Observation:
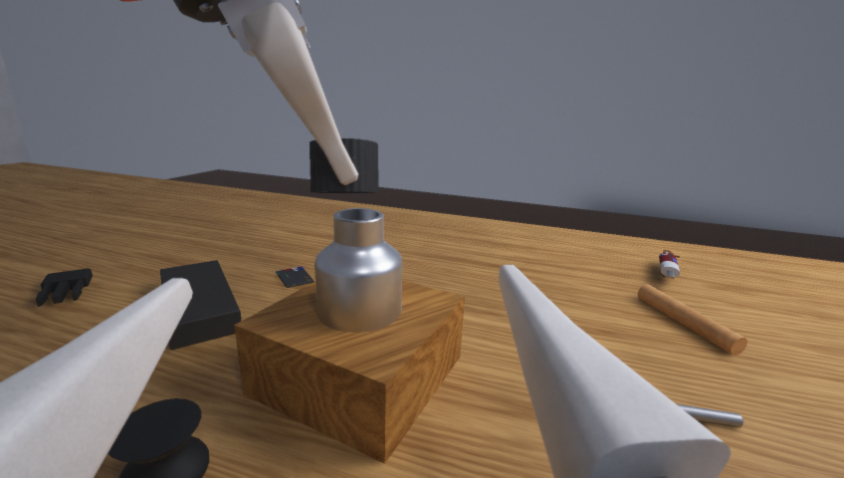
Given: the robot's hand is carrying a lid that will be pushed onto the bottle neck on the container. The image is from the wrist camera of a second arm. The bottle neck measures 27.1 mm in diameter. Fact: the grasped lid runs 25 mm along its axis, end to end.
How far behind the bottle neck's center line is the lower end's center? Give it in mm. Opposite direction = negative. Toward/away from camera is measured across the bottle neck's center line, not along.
-8.2
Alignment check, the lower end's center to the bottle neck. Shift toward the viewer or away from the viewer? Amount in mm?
Away, 8.2 mm
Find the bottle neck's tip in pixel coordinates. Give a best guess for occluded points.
(358, 214)
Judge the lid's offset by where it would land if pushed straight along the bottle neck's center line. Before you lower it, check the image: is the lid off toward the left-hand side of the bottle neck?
Yes
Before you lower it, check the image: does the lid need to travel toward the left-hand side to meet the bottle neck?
No
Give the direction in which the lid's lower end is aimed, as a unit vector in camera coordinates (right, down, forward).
[0.01, 1.00, 0.08]
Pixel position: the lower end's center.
(345, 192)
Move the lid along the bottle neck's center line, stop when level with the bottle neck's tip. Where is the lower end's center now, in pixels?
(345, 218)
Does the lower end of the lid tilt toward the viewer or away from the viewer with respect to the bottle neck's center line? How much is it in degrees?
Toward, 14 degrees
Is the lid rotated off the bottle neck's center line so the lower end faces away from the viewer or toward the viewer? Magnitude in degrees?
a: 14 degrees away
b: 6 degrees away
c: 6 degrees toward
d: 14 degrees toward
d
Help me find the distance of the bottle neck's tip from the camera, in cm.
22.0 cm
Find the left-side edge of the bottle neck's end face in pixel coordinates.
(334, 214)
